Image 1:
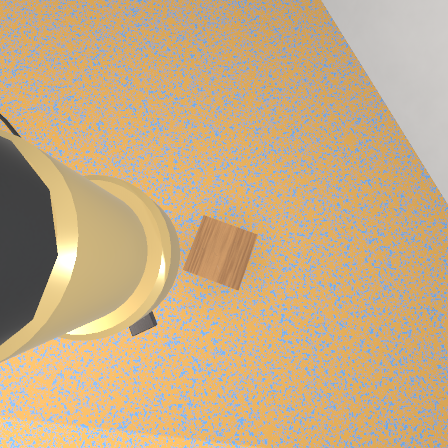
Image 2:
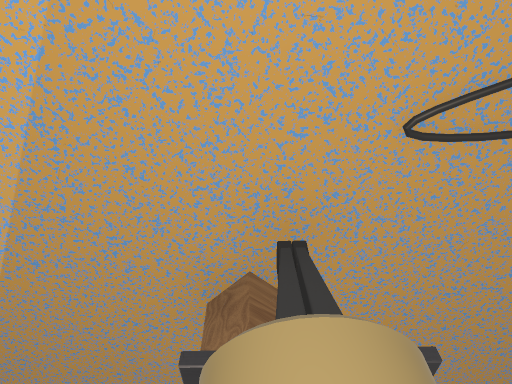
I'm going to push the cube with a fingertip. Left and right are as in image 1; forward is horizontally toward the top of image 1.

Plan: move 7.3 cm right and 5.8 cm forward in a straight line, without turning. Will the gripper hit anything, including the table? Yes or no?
Yes
